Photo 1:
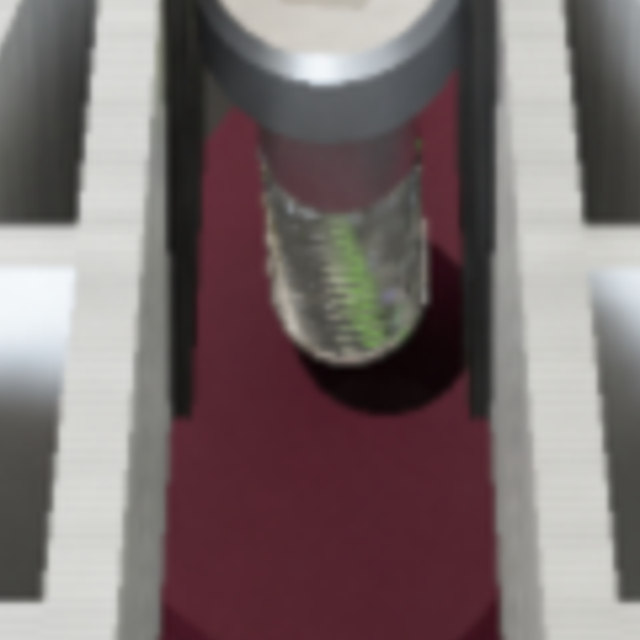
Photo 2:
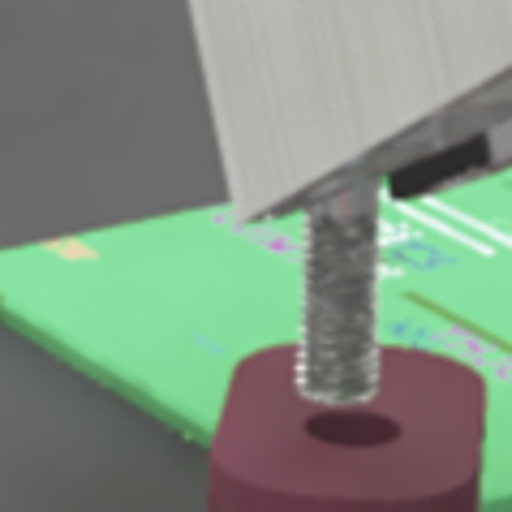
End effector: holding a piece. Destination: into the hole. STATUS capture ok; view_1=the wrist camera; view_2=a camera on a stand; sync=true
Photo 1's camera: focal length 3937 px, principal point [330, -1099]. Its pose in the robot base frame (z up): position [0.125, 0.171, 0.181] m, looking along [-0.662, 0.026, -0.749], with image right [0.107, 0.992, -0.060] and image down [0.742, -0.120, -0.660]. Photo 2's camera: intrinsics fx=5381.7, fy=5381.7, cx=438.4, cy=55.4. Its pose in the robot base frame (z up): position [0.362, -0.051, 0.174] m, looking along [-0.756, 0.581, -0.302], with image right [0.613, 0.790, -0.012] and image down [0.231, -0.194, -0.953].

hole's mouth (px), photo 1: [384, 321]
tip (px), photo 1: [348, 289]
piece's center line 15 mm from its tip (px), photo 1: [339, 130]
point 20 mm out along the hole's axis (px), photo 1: [390, 124]
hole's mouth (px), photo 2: [353, 428]
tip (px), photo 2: [337, 392]
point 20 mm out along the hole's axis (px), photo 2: [368, 173]
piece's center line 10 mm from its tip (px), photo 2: [340, 264]
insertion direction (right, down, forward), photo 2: [-0.06, 0.95, 0.31]
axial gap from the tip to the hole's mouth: 3.0 mm
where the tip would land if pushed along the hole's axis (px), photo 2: [335, 430]
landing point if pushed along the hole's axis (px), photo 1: [348, 316]

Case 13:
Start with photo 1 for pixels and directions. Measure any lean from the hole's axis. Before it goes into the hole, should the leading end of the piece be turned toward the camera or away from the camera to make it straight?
away

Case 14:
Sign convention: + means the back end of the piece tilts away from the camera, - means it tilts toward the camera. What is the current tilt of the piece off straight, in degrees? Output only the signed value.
+2
